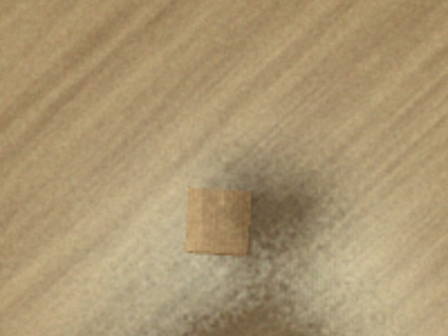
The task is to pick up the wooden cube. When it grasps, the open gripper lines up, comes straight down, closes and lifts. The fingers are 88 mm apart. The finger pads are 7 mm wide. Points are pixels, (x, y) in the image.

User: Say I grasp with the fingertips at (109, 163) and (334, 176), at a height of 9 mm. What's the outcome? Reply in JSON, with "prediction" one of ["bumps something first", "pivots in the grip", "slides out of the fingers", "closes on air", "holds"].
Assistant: {"prediction": "closes on air"}
